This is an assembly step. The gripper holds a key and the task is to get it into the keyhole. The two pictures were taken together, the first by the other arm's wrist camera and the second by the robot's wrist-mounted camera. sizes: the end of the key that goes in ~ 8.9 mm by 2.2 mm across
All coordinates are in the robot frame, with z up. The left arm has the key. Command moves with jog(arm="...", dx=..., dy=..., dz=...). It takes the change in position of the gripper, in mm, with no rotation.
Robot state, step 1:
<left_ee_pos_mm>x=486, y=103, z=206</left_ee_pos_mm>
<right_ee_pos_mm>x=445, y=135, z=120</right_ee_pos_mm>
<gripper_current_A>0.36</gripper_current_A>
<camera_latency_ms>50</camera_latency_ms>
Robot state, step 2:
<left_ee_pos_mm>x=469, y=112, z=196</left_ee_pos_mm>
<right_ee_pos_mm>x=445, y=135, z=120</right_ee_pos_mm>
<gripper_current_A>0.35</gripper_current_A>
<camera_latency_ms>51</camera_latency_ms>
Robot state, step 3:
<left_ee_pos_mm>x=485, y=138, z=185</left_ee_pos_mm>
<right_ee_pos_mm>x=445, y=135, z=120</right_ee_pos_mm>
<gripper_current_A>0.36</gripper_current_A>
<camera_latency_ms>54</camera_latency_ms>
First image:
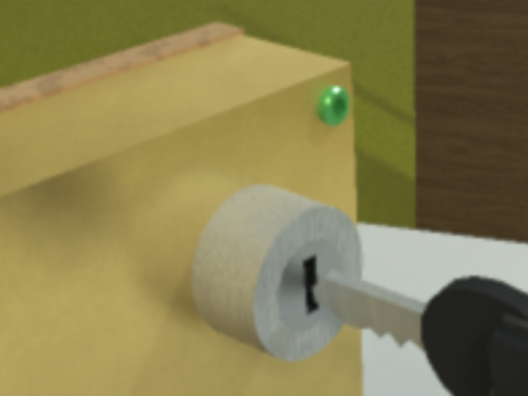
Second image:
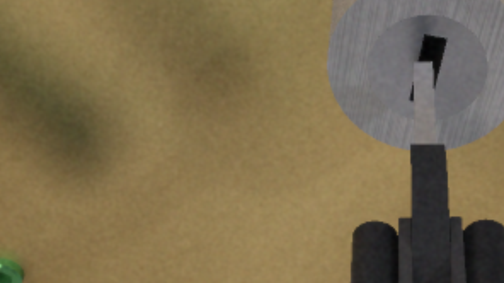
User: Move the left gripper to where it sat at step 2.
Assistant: jog(arm="left", dx=-16, dy=-26, dz=11)
